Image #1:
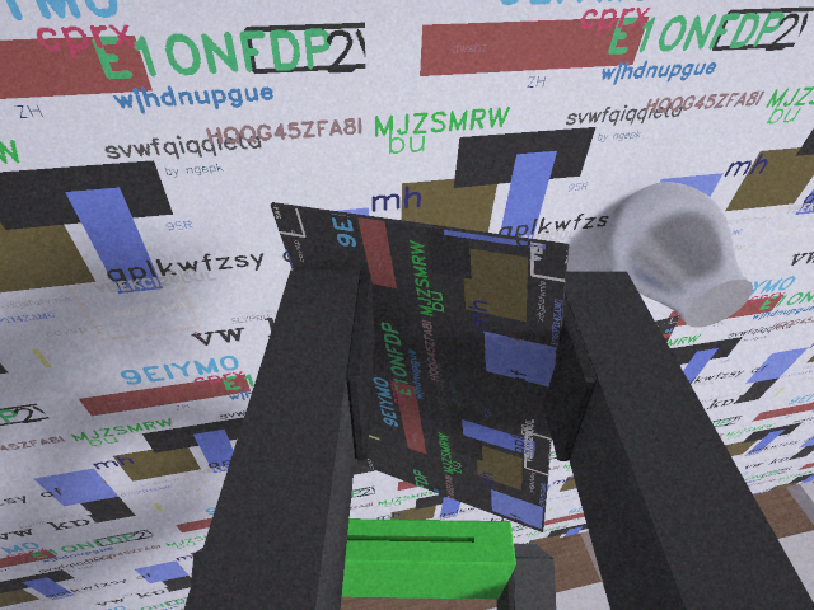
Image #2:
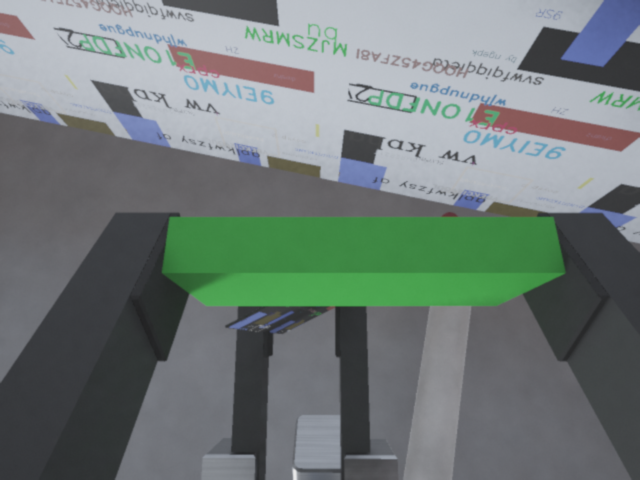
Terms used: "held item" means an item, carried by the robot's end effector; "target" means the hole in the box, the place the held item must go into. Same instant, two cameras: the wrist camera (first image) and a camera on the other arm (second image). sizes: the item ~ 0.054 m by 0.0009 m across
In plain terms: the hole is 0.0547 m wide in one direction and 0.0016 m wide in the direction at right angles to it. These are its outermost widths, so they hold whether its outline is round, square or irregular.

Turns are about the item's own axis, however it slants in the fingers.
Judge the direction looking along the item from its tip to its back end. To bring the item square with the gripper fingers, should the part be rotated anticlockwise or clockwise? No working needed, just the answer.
clockwise
